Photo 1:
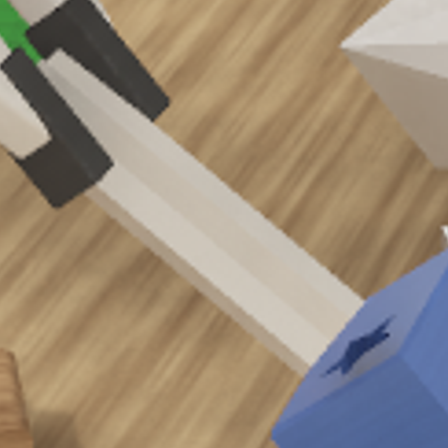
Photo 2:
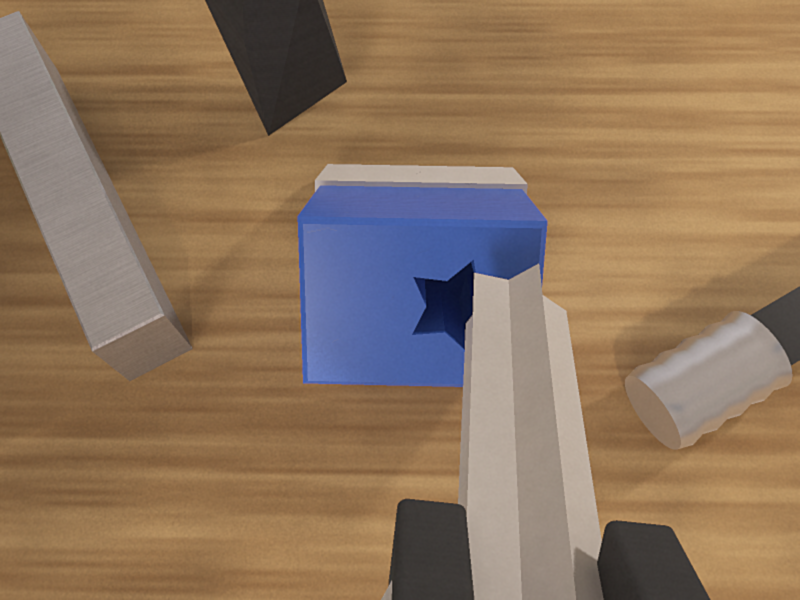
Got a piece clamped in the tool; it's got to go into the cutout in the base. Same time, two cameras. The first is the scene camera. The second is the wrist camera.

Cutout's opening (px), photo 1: (360, 348)
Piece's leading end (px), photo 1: (333, 340)
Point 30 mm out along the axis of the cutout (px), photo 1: (272, 242)
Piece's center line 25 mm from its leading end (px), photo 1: (242, 264)
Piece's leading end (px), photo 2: (512, 304)
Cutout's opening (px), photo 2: (454, 307)
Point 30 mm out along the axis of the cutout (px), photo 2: (463, 363)
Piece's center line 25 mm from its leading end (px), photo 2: (516, 384)
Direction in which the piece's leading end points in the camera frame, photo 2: [0.10, -0.57, 0.82]
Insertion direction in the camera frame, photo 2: [0.02, -0.33, 0.95]
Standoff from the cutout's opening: 8 mm
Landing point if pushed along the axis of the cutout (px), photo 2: (508, 292)
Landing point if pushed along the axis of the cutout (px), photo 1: (355, 368)

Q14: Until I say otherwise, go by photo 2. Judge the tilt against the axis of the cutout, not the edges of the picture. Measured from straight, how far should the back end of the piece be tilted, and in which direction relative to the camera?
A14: 13.7°, toward the camera

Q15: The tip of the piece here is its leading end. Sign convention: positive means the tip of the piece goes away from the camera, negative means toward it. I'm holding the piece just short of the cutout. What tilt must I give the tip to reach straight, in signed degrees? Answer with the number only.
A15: 13.7

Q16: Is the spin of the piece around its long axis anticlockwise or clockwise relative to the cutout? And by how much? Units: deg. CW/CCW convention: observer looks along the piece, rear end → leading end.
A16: 4.7° clockwise

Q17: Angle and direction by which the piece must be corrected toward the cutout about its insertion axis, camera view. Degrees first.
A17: 4.7° counterclockwise

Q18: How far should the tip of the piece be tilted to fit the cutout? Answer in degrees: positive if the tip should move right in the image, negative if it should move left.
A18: -9.0°

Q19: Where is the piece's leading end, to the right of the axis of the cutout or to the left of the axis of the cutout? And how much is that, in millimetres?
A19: 12 mm right

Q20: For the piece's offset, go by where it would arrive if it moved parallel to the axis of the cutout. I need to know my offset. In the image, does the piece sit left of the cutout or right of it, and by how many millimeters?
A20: Right of it, 12 mm
